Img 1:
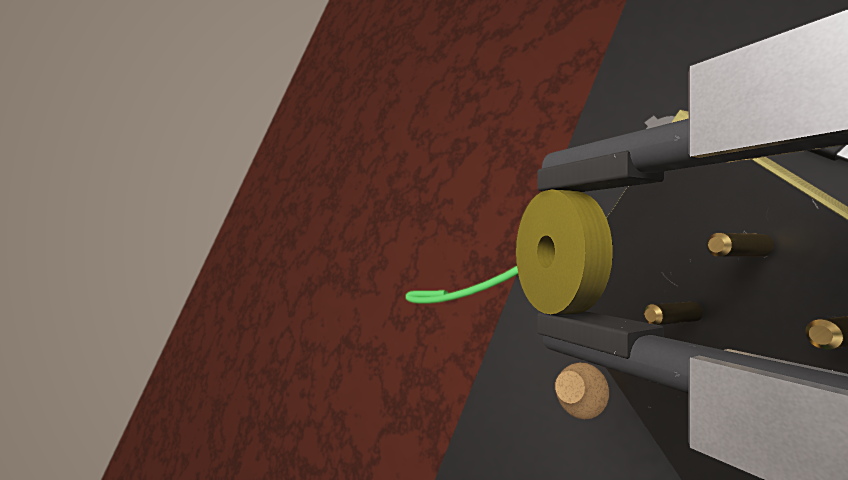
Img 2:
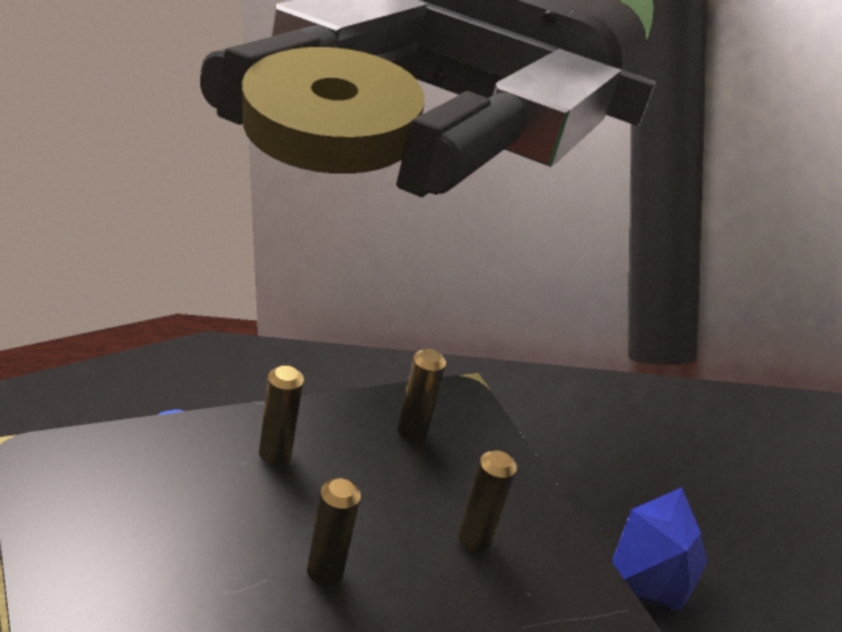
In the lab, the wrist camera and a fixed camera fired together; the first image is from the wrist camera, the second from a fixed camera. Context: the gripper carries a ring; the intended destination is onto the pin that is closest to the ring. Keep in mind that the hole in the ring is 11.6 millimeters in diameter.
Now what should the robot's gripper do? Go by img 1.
Tilt the ring's tail end 8° towards the camera, pivoting on its leading end. Move the ring 3.0 mm up in the image. Then push it straight on.
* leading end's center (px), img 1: (570, 252)
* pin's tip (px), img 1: (716, 244)
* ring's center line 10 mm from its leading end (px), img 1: (546, 251)
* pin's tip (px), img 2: (286, 373)
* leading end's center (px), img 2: (332, 125)
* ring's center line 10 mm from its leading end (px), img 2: (334, 89)
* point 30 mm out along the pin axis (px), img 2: (298, 290)
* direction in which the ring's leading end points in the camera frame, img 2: [-0.12, 0.75, 0.65]
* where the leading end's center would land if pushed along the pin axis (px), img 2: (294, 377)
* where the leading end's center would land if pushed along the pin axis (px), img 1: (715, 251)
